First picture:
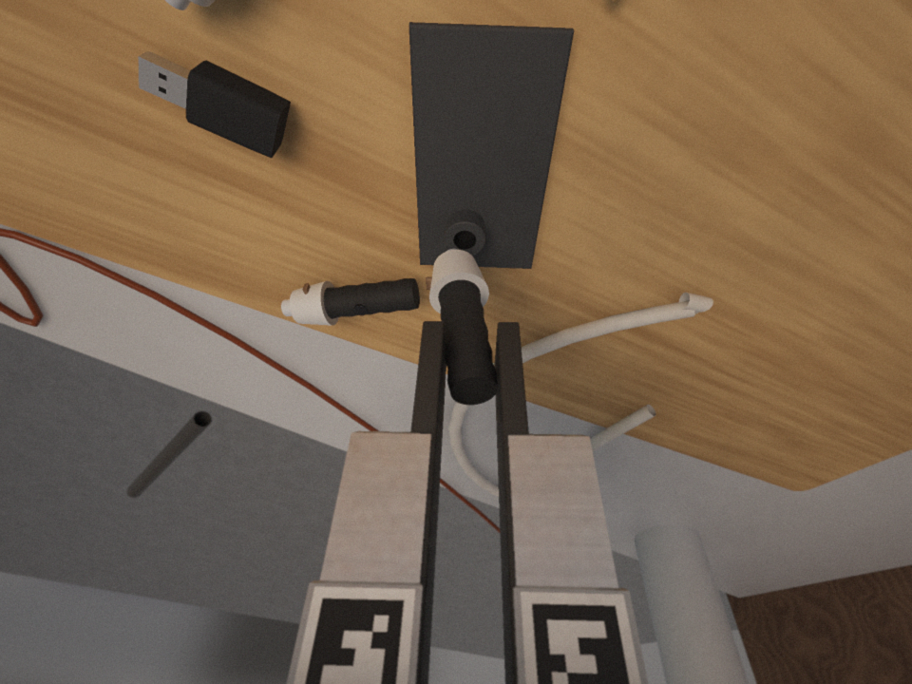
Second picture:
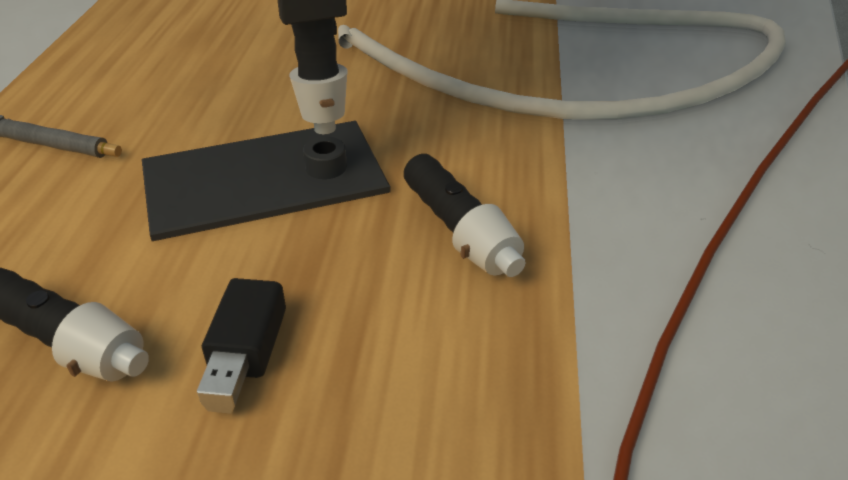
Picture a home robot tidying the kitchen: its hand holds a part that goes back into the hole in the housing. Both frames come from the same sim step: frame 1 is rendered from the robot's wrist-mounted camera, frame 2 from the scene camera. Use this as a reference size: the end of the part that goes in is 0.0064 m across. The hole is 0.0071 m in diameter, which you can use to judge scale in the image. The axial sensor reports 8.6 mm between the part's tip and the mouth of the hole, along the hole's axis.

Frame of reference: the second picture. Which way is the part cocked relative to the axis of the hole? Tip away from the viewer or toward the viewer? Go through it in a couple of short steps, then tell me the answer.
Tip at (325, 129)
30 mm back along its center line: (313, 33)
If it were straight, that would be at (316, 38)
The difference has a component of 6.1 px away from the viewer
At about 1.6 px/mm, that's 6.1 / 1.6 = 3.8 mm
Its tail end leans asin(3.8 / 30) = 7° that way, so its tip points toward the viewer
Final answer: toward
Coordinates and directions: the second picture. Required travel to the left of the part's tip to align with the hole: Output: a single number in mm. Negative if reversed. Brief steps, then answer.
Tip at (325, 129), hole at (324, 147)
Gap along the axis ≈ 8.6 mm
Pushed straight in, it lands at (327, 153)
Its miss has a component of 2.6 px to the right
Scale that way ≈ 3.2 px/mm
Offset = 2.6 / 3.2 = 0.8 mm
Final answer: 0.8
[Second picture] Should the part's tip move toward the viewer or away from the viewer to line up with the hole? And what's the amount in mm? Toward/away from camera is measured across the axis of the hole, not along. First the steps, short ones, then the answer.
The second picture: tip at (325, 129), hole at (324, 147)
The first picture: tip at (453, 256), hole at (464, 240)
Let g be the gap along the axis, d the offset away from the second picture's camera, and s the offset to the right in the second picture
s ≈ 0.8 mm
In the second picture it looks 5.3 mm out along the axis: 0.83 g + 0.56 d = 5.3
In the first picture it looks -3.4 mm across the axis (right is positive): 0.98 d - 0.19 s = -3.4
Solving: g = 8.6 mm, d = -3.3 mm
Final answer: 3.3 mm away
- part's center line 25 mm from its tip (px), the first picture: (461, 312)
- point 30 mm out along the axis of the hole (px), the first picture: (463, 303)
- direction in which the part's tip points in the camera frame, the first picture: [-0.10, -0.73, 0.67]
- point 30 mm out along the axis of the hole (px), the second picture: (315, 60)
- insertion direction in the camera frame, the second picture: [0.00, 0.75, 0.66]
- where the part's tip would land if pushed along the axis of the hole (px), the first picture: (454, 240)
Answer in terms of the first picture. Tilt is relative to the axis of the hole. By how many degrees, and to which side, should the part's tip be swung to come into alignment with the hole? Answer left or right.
7 degrees, right
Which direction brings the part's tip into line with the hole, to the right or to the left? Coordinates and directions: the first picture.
right
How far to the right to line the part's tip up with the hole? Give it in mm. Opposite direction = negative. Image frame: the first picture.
3.4
